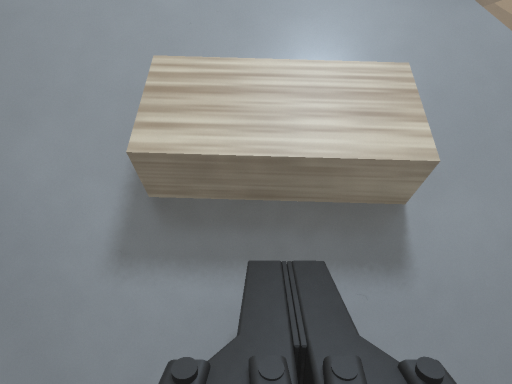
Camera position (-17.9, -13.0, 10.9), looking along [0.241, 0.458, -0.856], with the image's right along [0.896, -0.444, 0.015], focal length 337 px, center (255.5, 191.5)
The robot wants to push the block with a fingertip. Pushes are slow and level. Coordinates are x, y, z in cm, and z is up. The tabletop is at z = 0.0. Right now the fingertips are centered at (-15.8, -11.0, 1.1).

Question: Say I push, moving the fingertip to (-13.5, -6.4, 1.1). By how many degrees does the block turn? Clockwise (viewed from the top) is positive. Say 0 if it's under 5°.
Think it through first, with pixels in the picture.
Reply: The push goes from (285, 286) to (278, 148).
In the picture, it goes mostly up.
The center of mass is at (279, 129). Projected to the push's height, it's at (278, 134).
The push's line passes through the center of mass.
Pushing up, through the center of mass, slides it with almost no turn.
Answer: 0

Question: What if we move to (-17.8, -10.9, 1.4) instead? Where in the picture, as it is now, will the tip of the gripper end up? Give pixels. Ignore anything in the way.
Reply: (216, 312)
